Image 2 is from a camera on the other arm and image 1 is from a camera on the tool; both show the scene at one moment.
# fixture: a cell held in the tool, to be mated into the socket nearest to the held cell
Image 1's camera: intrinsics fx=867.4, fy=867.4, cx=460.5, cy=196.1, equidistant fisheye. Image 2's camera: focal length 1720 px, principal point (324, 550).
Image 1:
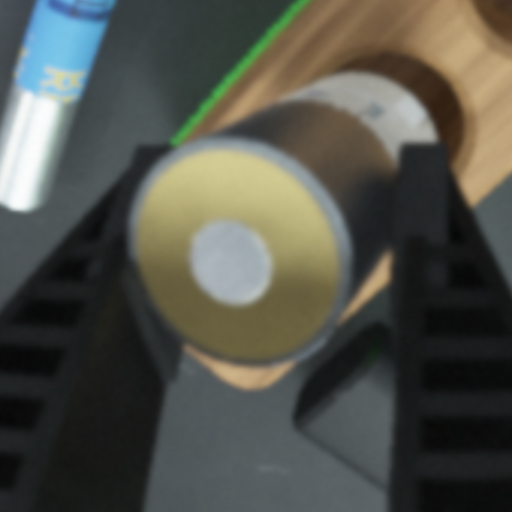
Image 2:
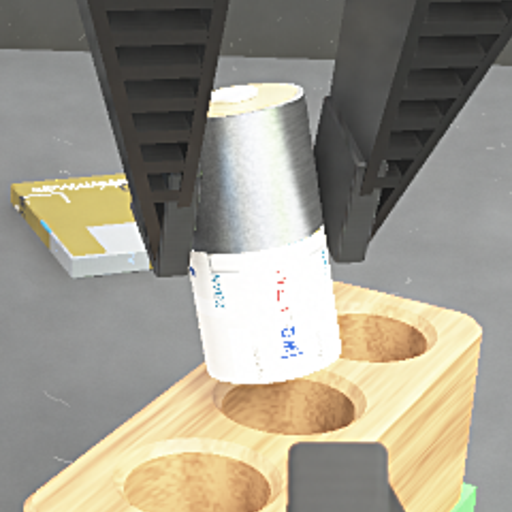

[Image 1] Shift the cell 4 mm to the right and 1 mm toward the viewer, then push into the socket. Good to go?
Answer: No. Tilt the cell's back end 11° to the right and 7° away from the viewer, pivoting on its tip. Then make that move, and guide it straight in.
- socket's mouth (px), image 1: (386, 130)
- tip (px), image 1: (358, 154)
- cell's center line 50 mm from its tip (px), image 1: (232, 259)
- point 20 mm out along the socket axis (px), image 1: (375, 179)
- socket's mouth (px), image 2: (289, 398)
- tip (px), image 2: (274, 360)
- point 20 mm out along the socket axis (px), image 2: (295, 304)
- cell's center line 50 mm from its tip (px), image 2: (233, 99)
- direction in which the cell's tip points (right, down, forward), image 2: [0.14, 0.89, 0.44]
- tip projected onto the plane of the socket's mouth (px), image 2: (271, 401)
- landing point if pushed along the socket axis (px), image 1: (364, 133)
